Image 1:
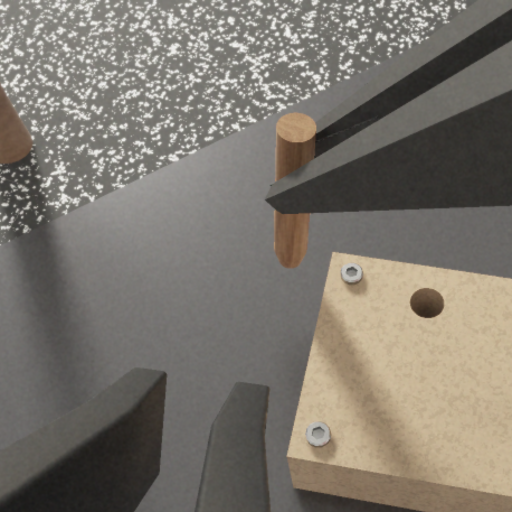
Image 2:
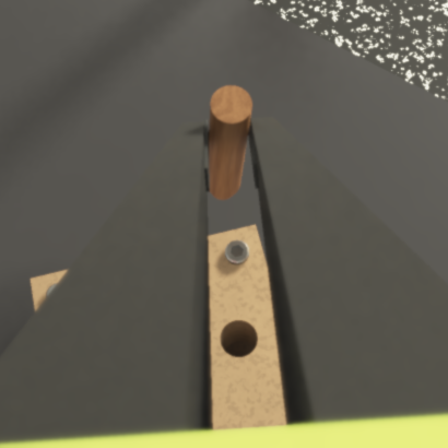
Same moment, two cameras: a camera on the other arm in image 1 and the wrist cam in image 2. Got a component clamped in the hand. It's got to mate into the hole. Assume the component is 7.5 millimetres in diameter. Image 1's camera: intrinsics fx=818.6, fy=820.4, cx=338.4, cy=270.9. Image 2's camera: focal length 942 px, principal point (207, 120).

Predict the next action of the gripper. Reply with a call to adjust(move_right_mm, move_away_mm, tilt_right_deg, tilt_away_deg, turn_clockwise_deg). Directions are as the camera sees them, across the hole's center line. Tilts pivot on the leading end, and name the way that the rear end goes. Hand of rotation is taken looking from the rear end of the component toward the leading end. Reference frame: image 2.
adjust(0.6, -32.8, -4, 4, 0)
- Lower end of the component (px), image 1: (290, 259)
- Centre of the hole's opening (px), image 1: (427, 302)
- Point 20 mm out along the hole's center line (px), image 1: (434, 255)
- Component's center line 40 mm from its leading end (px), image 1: (295, 140)
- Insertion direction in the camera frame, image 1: [0.01, 0.52, 0.86]
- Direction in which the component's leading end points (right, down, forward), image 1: [-0.08, 0.55, 0.83]
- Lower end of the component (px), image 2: (222, 189)
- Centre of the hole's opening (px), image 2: (238, 338)
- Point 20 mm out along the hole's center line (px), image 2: (236, 309)
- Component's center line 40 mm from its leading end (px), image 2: (230, 112)
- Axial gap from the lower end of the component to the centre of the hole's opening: 2.5 mm
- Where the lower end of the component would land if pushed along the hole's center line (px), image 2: (222, 193)
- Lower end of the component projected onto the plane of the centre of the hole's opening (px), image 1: (290, 264)
